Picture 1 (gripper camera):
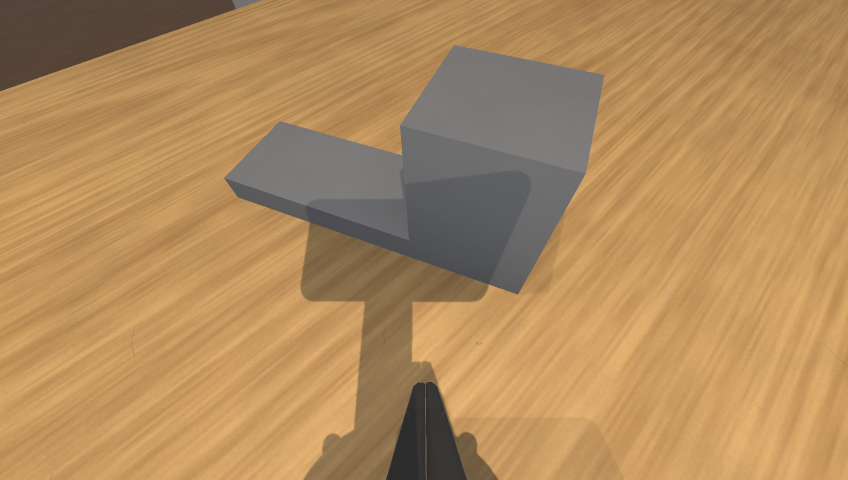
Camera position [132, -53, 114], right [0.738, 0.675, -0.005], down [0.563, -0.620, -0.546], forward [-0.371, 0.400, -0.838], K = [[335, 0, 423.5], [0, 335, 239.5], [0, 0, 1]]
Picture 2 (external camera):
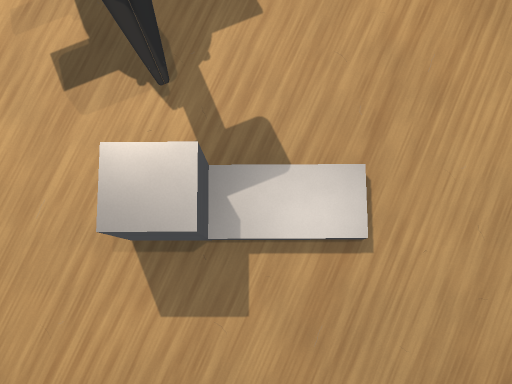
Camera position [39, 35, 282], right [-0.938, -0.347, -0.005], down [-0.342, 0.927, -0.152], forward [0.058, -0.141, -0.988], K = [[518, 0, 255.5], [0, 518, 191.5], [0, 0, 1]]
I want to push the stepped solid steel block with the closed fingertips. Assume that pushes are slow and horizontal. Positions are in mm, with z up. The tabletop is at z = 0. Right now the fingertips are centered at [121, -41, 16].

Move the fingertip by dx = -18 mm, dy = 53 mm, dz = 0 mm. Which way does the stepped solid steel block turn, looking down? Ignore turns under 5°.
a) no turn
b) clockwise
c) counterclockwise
c

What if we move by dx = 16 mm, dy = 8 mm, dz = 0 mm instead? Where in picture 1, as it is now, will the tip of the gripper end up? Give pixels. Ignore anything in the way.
[489, 406]

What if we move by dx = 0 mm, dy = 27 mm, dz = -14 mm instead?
[478, 331]

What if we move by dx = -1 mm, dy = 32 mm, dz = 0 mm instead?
[493, 304]

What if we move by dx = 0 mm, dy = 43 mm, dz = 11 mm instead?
[523, 263]

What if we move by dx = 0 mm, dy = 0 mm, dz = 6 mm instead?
[425, 382]

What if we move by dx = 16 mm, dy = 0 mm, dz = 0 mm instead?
[473, 434]
